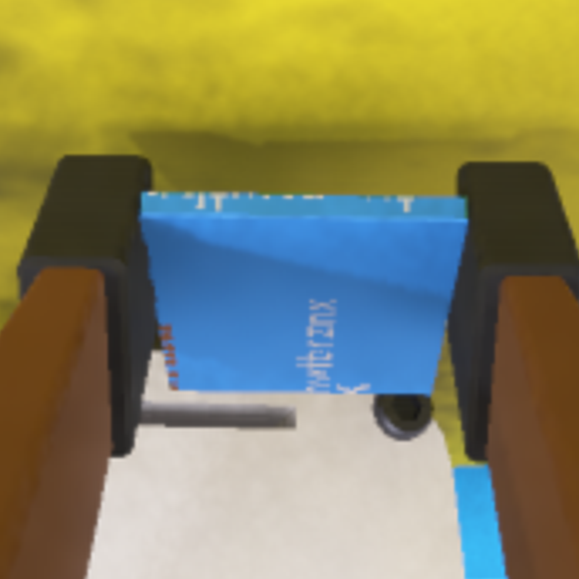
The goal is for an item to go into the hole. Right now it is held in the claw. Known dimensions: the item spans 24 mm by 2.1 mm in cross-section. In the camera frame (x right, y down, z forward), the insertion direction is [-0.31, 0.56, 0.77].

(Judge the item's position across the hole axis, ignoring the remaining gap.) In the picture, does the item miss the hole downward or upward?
It misses downward in the picture.
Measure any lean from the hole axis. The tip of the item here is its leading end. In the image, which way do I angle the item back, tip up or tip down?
Tip up
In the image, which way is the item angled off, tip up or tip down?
Tip down
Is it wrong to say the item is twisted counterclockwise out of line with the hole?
Yes
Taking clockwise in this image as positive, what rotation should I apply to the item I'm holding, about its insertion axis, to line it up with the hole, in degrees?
-5.0°
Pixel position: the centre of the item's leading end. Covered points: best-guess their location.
(300, 382)
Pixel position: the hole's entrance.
(185, 414)
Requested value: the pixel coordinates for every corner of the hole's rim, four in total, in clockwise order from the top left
(69, 399), (295, 405), (296, 429), (67, 424)
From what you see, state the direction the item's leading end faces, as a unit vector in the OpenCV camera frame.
[-0.02, 0.65, 0.76]
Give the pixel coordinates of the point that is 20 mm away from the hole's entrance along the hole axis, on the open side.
(233, 353)
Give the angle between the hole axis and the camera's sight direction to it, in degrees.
20.1
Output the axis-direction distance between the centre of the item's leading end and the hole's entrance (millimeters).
21
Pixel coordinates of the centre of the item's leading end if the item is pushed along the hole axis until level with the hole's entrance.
(241, 443)
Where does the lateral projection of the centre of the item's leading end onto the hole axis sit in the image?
(236, 349)
